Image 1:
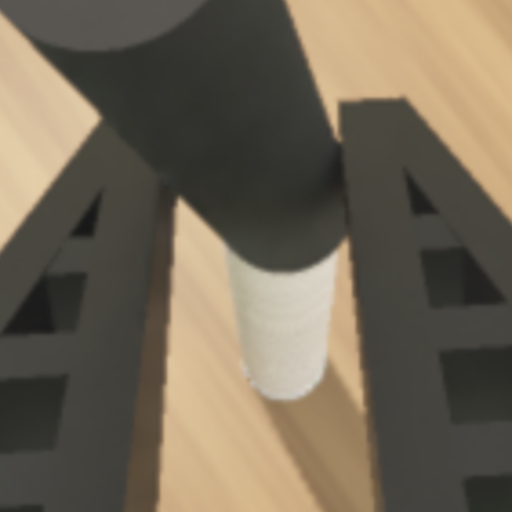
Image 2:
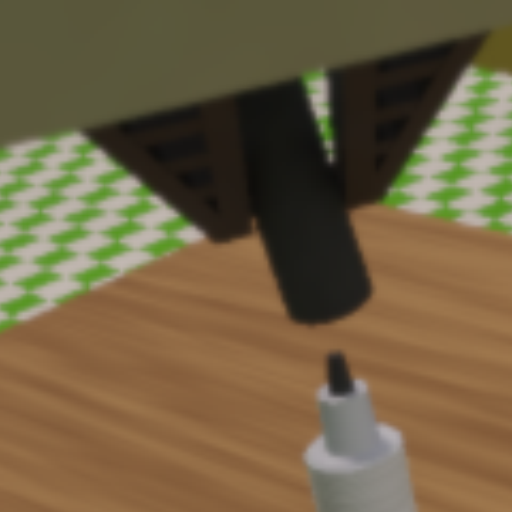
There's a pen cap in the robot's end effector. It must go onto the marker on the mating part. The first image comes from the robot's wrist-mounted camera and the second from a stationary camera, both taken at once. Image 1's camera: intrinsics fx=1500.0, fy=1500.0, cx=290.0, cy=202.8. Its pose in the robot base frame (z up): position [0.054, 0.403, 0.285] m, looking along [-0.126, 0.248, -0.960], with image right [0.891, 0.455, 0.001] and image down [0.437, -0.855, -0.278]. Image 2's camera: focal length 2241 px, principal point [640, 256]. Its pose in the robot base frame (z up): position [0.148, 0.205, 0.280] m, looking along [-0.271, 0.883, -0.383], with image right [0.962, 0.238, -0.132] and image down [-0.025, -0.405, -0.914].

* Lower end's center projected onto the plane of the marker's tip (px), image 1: [285, 242]
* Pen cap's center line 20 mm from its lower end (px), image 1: [246, 143]
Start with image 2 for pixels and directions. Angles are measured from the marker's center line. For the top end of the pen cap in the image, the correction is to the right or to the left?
right
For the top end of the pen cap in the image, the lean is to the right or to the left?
left
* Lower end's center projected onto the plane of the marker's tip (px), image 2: [347, 386]
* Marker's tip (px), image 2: [334, 354]
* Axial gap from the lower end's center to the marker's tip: 11.2 mm
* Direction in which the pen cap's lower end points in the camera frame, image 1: [0.12, 0.19, 0.98]
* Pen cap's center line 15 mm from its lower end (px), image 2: [293, 193]
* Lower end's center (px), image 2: [330, 302]
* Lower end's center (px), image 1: [285, 204]
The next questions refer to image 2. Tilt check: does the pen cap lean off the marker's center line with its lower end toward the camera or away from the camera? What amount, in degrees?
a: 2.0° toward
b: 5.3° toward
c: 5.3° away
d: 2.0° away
c
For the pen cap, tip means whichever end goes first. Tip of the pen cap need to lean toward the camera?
Yes
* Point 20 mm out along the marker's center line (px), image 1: [276, 32]
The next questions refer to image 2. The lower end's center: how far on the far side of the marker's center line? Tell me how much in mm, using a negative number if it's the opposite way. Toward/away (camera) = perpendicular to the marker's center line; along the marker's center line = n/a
-10.1
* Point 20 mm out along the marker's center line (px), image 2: [304, 207]
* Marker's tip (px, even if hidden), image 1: [278, 124]
